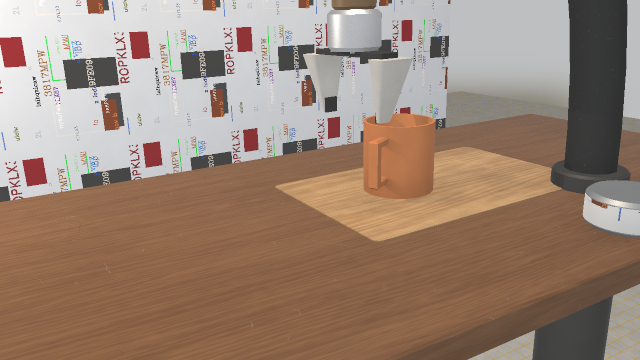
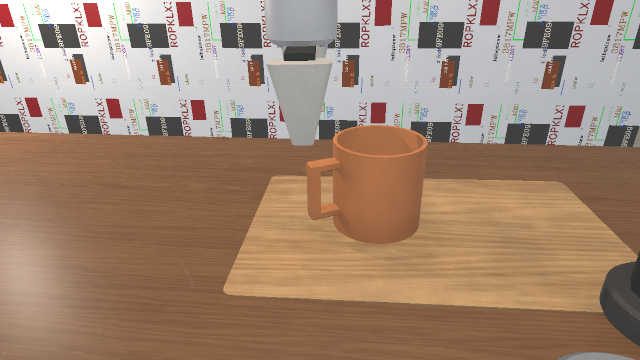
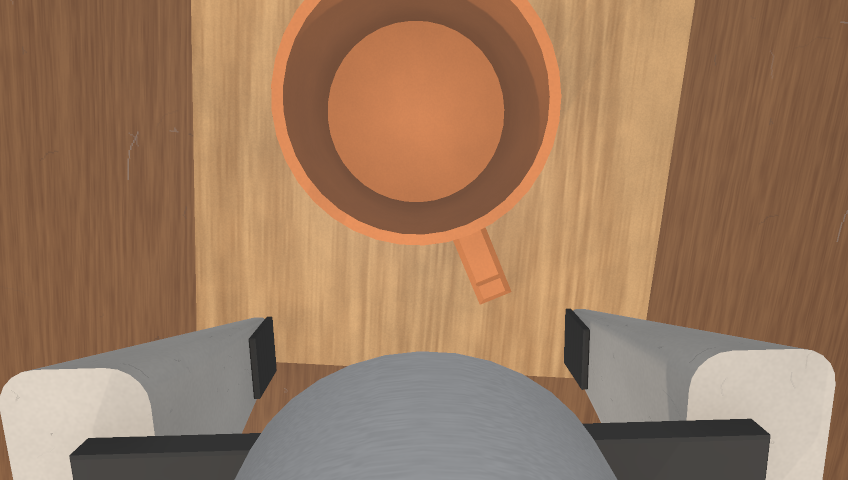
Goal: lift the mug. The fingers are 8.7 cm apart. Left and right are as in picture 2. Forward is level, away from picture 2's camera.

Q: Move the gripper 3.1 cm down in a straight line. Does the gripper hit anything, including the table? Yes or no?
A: No
